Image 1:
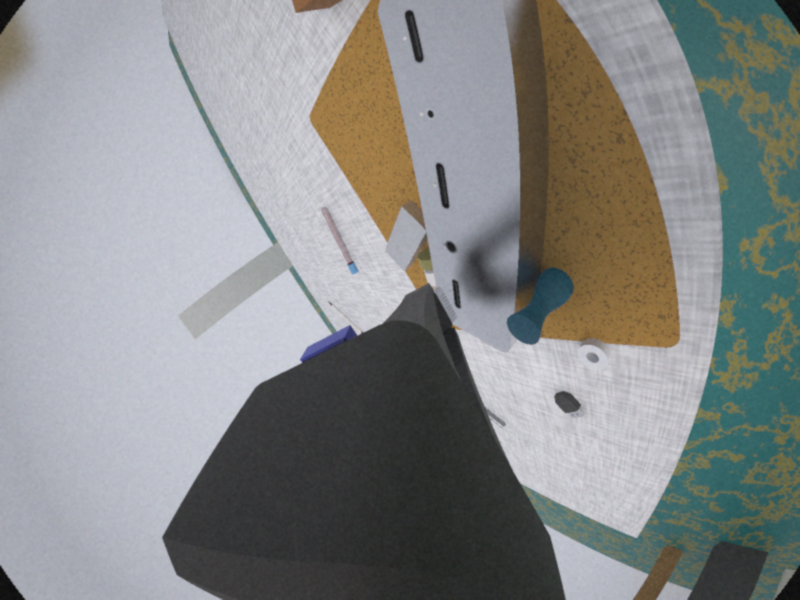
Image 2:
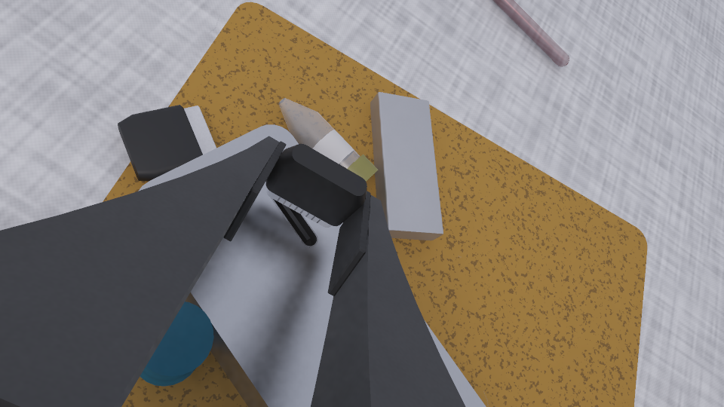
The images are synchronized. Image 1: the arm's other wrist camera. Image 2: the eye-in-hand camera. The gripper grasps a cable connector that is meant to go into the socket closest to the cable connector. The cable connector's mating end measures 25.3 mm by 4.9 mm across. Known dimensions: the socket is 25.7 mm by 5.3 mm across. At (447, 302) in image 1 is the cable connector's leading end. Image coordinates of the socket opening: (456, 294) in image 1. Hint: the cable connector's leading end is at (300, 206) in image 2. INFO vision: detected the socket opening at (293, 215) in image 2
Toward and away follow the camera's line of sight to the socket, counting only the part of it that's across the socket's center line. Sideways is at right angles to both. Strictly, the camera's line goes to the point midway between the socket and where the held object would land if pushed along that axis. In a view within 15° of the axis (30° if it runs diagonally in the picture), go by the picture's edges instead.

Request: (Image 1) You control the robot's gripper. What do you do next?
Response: Twist the cable connector 28° clockwise, as seen from its back end. Then push it straight in.
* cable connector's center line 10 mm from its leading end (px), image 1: (437, 312)
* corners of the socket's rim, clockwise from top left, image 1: (451, 278), (458, 281), (461, 309), (455, 306)
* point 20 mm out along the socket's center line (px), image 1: (436, 313)
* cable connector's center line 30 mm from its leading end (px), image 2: (328, 172)
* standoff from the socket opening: 9 mm
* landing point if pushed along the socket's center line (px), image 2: (293, 215)
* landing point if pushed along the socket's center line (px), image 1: (456, 294)
